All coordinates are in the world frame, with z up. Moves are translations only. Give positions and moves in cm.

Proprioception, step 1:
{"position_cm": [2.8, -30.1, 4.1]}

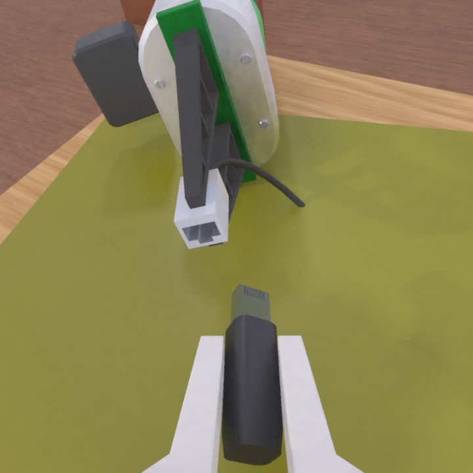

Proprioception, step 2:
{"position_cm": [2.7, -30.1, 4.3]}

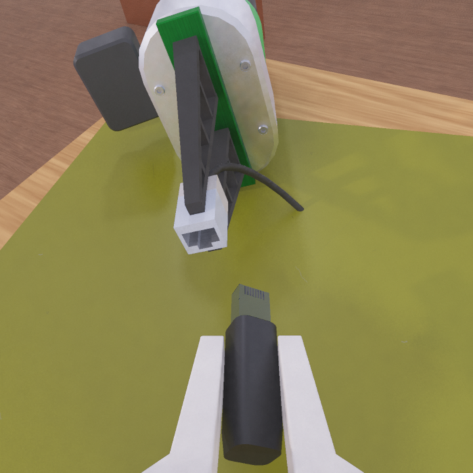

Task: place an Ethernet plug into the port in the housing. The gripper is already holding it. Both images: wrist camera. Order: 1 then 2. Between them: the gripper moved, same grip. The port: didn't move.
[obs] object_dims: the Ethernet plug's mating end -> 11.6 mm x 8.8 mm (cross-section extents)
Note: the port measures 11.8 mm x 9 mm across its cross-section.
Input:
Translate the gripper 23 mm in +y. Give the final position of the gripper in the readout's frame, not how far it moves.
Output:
[2.7, -27.8, 4.3]
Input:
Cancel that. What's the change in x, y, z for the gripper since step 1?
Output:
[-0.1, 0.0, 0.2]
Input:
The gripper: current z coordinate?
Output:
4.3 cm
